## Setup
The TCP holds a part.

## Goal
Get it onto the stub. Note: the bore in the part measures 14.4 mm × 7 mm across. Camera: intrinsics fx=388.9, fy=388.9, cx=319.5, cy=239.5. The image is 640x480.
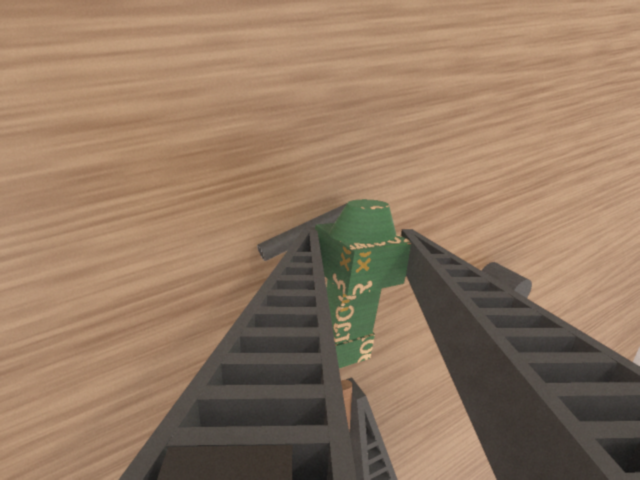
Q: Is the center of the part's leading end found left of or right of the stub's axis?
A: Right
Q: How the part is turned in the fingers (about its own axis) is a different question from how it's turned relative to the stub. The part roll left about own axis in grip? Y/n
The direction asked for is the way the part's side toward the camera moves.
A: No
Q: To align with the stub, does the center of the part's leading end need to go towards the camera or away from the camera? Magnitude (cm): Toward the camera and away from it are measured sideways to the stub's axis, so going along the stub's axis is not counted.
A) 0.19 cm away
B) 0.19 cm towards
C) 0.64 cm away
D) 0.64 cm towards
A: D
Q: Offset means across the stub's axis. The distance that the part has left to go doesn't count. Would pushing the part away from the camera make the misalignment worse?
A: Yes
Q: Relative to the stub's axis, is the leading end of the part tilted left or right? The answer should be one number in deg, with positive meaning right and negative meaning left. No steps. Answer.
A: -6
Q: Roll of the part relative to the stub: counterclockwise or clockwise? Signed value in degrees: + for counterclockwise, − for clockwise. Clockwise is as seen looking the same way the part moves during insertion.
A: 6
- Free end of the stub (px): [337, 386]
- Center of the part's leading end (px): [342, 355]
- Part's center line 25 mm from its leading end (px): [350, 306]
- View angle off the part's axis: 52°
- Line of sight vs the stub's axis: 48°
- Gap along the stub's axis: 1.18 cm
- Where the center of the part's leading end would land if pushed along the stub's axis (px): [341, 376]
